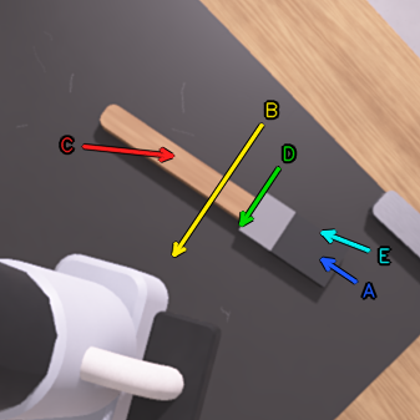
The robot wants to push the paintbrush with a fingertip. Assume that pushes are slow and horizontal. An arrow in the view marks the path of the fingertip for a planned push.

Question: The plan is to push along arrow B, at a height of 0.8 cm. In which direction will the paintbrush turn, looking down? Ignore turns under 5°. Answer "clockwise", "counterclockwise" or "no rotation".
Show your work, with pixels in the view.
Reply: The push goes from (261, 125) to (174, 254).
In the view, it goes mostly down.
The center of mass is at (234, 200).
The push's line passes left of the center of mass.
Pushing down, left of the center of mass, turns it counterclockwise.
Answer: counterclockwise
